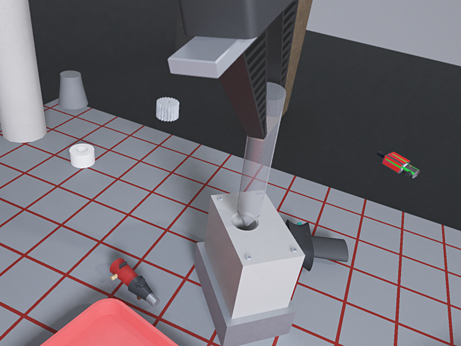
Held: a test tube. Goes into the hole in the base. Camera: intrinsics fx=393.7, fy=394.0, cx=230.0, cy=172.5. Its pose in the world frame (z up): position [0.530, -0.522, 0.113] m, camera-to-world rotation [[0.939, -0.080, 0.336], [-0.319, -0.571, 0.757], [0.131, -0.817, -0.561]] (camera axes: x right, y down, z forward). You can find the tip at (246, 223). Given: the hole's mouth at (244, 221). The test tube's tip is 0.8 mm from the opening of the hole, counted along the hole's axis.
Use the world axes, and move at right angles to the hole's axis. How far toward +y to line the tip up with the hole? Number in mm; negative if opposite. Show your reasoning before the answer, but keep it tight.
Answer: Move to the right ≈ -1.6 mm, along [0.88, -0.47, 0.00]
Move further from the camera ≈ 3.0 mm, along [0.47, 0.88, 0.00]
y: -1.6 × -0.47 + 3.0 × 0.88 = 3.4 mm
=> +3.4

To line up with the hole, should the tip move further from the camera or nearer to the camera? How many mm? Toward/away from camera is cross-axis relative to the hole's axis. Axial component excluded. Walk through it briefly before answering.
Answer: Tip at (246, 223), hole at (244, 221)
Gap along the axis ≈ 0.8 mm
Pushed straight in, it lands at (246, 224)
Its miss has a component of 2.9 px nearer to the camera
Scale that way ≈ 0.96 px/mm
Offset = 2.9 / 0.96 = 3.0 mm
=> 3.0 mm further

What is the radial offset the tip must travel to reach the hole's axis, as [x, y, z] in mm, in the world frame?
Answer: [0.0, 3.4, 0.0]

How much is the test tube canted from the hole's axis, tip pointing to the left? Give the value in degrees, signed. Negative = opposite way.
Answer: -1

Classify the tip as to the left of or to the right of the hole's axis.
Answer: right

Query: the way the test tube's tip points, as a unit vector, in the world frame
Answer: [0.10, 0.15, -0.98]

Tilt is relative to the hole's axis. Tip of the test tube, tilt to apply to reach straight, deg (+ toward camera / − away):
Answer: 10°

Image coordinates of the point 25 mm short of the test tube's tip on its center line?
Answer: (251, 199)

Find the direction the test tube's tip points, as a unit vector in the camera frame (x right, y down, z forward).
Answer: [-0.08, 0.71, 0.70]

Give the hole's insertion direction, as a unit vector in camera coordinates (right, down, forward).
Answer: [-0.13, 0.82, 0.56]

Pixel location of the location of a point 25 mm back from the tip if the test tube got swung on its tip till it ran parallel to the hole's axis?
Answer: (252, 194)
